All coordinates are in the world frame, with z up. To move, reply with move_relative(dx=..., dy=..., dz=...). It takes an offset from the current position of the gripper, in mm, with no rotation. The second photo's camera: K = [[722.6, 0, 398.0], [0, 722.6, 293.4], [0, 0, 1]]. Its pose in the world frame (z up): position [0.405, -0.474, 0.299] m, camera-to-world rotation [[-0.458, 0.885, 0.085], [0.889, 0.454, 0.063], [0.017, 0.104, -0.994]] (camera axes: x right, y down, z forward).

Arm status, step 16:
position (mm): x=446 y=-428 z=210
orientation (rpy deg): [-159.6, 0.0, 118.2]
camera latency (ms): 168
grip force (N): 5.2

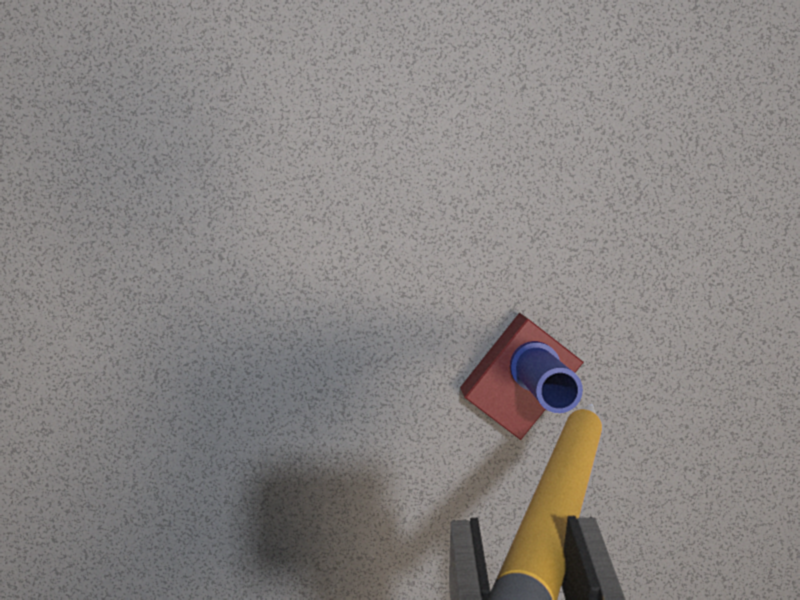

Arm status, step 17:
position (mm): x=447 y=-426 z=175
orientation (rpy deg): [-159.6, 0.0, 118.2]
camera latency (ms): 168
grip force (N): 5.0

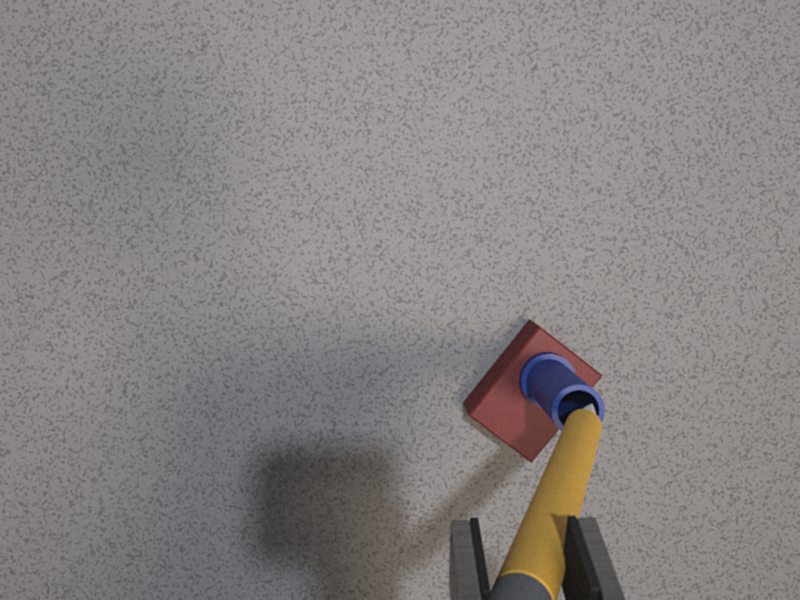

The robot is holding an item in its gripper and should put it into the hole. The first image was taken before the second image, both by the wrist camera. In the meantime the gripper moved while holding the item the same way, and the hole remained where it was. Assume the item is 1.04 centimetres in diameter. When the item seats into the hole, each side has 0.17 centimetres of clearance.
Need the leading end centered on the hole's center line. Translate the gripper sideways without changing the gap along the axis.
move_relative(dx=4, dy=-3, dz=0)

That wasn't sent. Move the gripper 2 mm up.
move_relative(dx=0, dy=0, dz=2)

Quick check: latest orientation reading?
[-159.6, 0.0, 118.2]
